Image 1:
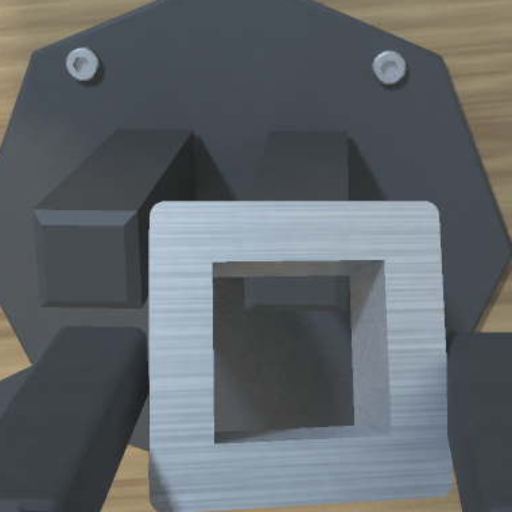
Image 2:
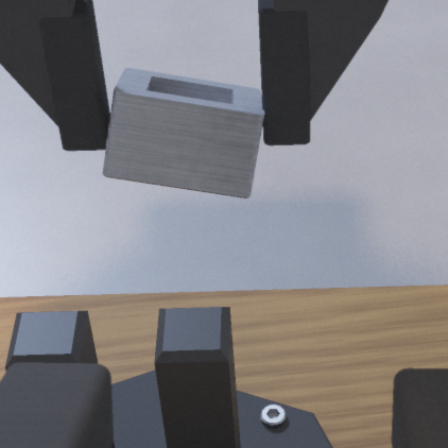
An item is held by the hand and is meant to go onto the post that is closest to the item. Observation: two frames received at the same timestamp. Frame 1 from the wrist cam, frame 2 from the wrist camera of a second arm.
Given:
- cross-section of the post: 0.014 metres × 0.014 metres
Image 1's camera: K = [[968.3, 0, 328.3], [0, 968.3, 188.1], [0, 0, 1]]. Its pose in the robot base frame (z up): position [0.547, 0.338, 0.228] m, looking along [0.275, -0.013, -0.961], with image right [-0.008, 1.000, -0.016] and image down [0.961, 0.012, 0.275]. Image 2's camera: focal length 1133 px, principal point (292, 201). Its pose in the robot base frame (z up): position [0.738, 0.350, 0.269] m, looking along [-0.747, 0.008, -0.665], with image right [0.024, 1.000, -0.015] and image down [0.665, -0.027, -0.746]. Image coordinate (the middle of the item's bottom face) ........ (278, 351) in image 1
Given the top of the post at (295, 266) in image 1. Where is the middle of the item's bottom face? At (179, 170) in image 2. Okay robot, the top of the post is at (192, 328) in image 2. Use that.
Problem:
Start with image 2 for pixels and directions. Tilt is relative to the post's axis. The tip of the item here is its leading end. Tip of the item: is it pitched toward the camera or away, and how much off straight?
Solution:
Toward, 25°

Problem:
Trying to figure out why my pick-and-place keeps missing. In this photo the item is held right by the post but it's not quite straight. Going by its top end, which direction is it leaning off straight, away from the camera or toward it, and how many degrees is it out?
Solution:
Away from the camera, 25°

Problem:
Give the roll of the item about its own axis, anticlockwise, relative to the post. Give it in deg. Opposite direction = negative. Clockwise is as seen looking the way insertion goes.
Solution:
0

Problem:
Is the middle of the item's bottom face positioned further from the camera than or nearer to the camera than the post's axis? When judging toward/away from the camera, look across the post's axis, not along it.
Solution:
Further

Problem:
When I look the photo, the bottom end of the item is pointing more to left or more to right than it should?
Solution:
left

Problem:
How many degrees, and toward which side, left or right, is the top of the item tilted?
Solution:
14 degrees, right
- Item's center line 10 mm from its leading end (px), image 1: (294, 349)
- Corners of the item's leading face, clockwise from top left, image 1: (148, 225), (396, 224), (407, 476), (148, 491)
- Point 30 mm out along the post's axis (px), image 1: (280, 369)
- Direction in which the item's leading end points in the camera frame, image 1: [-0.19, 0.18, 0.97]
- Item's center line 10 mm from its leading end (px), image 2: (187, 114)
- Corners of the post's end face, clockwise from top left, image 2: (165, 308), (221, 307), (219, 349), (162, 351)
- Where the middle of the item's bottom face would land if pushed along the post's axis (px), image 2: (194, 310)
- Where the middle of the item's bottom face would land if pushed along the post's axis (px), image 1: (296, 233)

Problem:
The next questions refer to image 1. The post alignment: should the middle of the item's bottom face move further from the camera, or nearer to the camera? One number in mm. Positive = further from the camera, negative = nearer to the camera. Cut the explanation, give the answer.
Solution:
5

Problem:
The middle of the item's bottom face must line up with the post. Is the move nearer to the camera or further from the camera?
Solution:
Further
